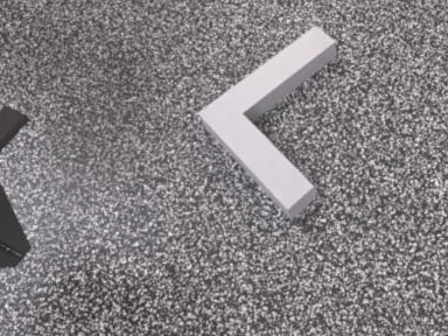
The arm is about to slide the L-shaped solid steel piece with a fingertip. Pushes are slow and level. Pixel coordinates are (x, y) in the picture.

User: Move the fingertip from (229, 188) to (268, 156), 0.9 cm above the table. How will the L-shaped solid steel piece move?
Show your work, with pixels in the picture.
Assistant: In the picture, it goes mostly right.
The center of mass is at (269, 114).
The push's line passes below the center of mass.
Pushing right, below the center of mass, turns it counterclockwise.
Answer: It slides, and turns counterclockwise by about 15° (seen from above).
